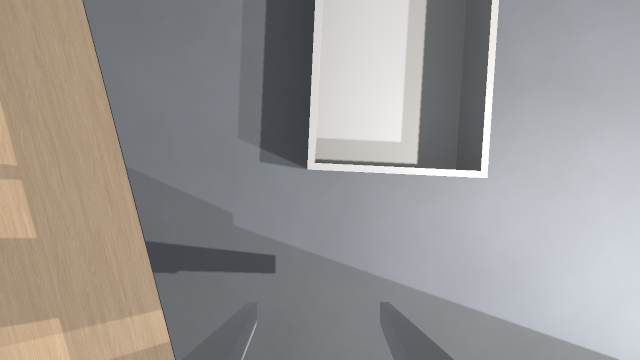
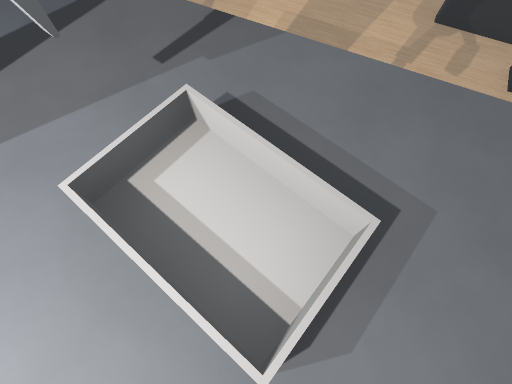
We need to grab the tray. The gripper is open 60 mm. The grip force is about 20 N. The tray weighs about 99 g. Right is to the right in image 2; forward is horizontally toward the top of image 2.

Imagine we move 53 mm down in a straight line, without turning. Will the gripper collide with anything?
No.
